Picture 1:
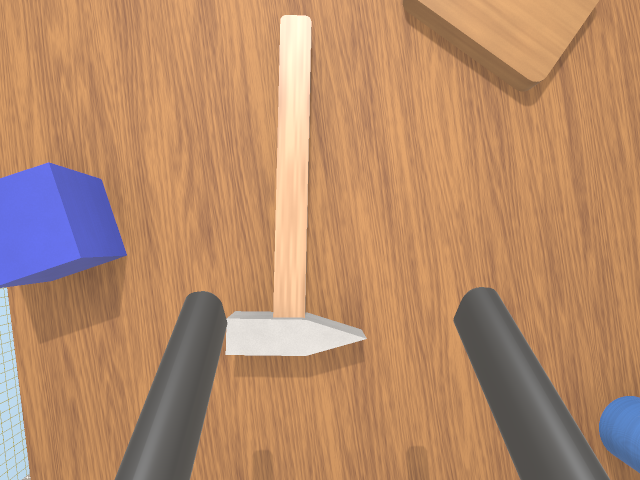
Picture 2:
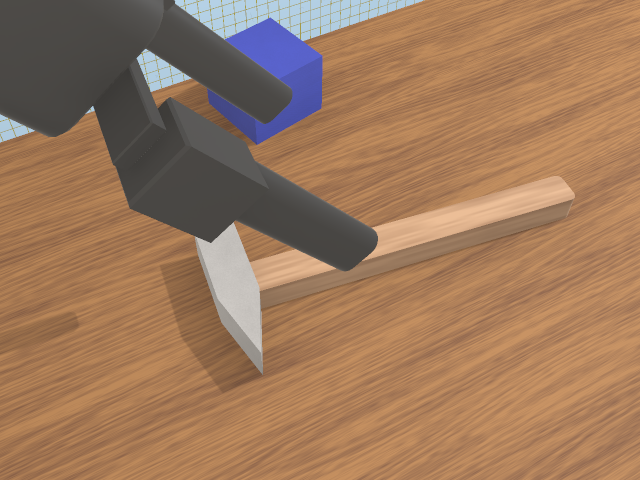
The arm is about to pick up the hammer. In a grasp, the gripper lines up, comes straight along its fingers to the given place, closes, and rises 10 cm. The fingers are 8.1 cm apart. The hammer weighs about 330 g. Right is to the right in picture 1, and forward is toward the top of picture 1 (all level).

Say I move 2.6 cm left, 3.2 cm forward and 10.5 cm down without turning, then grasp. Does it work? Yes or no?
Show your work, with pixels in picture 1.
Open fingertips: (229, 230) and (348, 229)
Their height above the table: 0.9 cm
Way in: clear.
The fingers overlap it by 2.0 cm from their tips.
Width at the pads: 2.0 cm
Once gripped, the pads press on it head-on.
Weight: about 330 g
Center of mass: (285, 311)
The pads can hold that.
Answer: Yes
